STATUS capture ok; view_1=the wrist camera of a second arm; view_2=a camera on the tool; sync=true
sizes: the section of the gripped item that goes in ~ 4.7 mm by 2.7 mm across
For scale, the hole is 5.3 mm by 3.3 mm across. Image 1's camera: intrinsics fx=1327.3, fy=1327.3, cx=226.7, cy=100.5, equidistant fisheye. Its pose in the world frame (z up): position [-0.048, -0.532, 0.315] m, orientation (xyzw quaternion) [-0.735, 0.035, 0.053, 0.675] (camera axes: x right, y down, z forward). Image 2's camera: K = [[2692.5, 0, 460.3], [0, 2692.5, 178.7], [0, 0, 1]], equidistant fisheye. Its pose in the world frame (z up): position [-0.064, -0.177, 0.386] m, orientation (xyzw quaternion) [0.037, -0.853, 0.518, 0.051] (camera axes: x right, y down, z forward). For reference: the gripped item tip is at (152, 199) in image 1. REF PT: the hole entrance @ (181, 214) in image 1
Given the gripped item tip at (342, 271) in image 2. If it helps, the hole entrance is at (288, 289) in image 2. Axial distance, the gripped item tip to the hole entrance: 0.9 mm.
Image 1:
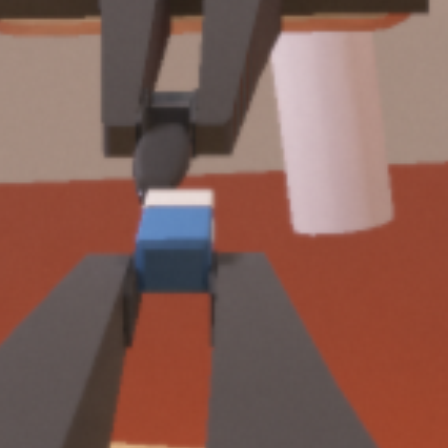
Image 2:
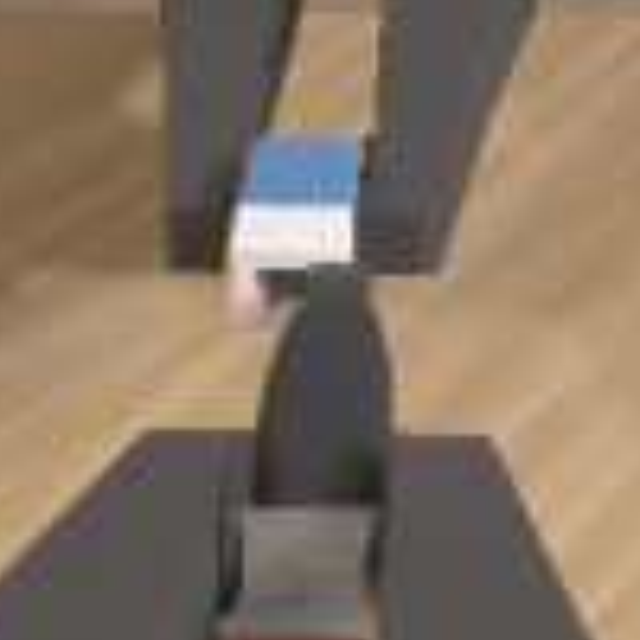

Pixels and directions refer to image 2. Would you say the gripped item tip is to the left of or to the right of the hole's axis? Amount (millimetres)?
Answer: 3.8 mm right
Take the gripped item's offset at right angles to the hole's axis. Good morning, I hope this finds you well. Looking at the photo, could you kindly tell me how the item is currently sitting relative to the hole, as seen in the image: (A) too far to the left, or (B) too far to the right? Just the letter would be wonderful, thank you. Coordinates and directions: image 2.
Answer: B
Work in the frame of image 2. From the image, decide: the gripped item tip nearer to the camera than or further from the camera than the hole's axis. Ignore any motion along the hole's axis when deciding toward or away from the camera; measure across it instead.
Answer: nearer
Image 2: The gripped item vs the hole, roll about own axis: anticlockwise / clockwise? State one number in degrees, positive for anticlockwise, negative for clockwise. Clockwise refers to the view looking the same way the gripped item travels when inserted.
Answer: 0
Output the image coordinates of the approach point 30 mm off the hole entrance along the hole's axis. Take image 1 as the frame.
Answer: (188, 162)
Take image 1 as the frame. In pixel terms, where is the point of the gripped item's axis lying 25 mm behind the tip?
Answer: (162, 157)
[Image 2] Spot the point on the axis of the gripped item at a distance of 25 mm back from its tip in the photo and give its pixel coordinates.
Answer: (325, 421)
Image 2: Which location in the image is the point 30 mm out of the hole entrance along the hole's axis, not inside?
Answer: (263, 475)
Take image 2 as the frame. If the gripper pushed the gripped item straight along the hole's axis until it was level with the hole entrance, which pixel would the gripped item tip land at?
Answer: (342, 267)
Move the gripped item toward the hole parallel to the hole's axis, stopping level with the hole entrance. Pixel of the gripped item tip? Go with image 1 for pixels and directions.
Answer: (151, 201)
